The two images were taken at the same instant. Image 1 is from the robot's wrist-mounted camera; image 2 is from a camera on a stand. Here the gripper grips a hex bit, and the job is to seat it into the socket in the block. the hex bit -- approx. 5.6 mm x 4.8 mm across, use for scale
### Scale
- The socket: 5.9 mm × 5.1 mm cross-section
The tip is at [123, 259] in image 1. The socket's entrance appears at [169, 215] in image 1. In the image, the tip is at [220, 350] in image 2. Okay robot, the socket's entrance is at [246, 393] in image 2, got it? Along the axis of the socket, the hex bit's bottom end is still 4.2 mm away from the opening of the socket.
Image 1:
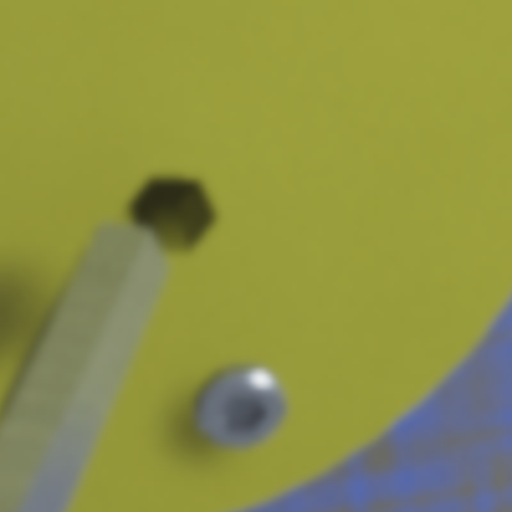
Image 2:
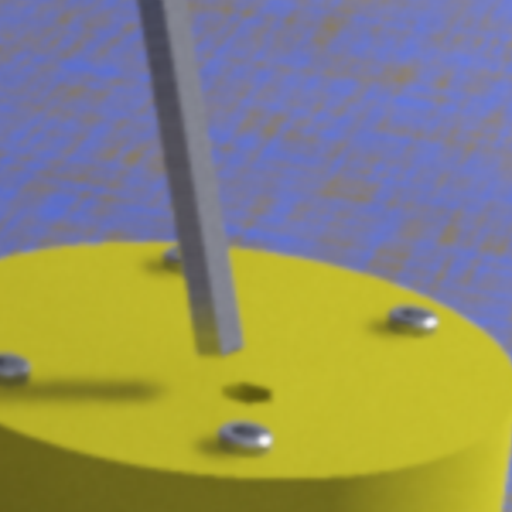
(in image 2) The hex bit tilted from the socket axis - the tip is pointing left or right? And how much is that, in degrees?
15° right

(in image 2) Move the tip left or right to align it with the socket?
Right

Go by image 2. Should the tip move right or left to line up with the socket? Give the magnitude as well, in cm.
0.32 cm right

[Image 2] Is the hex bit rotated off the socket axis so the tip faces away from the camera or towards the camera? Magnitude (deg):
7° towards

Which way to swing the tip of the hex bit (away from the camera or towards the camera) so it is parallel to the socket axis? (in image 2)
Away
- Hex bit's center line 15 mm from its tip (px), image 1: [69, 376]
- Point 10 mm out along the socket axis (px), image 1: [189, 292]
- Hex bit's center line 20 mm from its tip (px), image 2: [188, 161]
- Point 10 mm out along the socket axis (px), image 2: [256, 302]
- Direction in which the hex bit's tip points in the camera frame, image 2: [0.17, 0.94, 0.28]
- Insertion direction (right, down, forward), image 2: [-0.08, 0.91, 0.41]
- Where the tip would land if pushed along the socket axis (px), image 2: [216, 388]
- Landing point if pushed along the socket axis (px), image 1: [117, 228]

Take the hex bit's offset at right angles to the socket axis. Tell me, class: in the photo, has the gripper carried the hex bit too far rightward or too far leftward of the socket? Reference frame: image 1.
It has carried it too far leftward.

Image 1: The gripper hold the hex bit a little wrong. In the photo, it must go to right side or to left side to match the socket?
Right side
